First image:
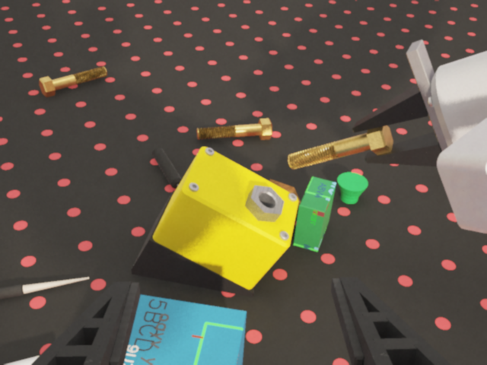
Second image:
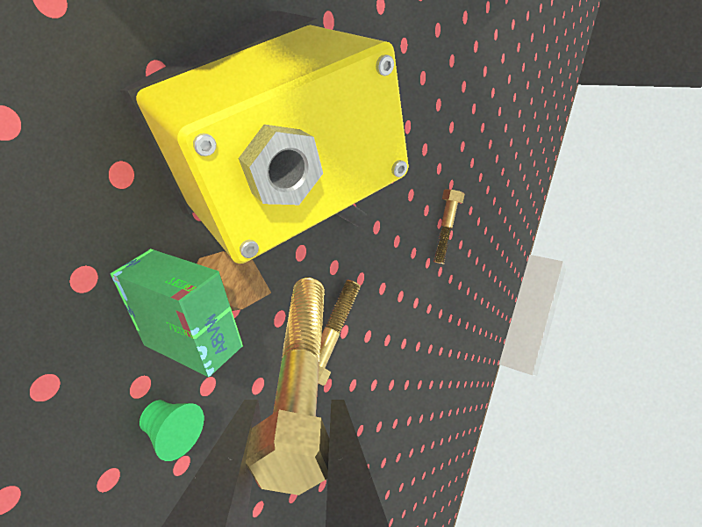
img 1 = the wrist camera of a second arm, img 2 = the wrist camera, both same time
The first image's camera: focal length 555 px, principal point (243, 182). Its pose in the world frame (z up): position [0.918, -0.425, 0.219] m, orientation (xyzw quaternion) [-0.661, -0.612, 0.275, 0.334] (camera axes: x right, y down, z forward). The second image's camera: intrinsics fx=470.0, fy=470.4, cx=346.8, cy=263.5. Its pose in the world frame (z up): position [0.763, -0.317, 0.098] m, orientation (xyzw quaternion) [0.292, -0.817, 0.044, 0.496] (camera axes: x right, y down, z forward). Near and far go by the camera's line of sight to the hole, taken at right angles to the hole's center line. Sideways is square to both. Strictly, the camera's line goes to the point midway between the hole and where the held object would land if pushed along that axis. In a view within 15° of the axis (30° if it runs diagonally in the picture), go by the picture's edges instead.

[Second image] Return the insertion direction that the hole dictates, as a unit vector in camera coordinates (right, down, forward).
[-0.54, -0.46, 0.70]

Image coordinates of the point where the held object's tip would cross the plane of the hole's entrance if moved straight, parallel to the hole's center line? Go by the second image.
(301, 282)

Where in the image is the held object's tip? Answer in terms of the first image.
(291, 161)

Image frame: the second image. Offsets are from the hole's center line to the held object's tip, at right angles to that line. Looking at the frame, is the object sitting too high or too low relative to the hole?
Too low

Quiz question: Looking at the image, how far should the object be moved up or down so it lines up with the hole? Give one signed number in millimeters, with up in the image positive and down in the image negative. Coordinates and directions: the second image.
+22 mm

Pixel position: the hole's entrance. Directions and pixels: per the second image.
(288, 170)

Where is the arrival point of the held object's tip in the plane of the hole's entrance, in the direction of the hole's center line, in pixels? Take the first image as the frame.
(287, 166)

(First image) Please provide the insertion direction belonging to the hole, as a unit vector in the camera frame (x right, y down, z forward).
[-0.45, 0.64, 0.62]

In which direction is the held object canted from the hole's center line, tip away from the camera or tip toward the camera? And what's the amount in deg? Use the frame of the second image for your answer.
away, 22°

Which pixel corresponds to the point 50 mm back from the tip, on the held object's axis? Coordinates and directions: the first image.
(366, 141)

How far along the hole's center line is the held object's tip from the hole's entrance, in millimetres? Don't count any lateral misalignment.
5 mm

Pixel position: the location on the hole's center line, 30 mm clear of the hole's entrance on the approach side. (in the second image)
(348, 213)

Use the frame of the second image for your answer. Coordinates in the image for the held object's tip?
(308, 290)

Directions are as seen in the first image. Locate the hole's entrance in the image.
(267, 199)

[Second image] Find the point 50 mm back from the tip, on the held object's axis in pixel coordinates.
(293, 422)

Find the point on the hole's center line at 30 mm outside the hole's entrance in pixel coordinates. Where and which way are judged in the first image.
(294, 164)

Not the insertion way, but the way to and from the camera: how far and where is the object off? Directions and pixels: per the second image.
32 mm too far from the camera
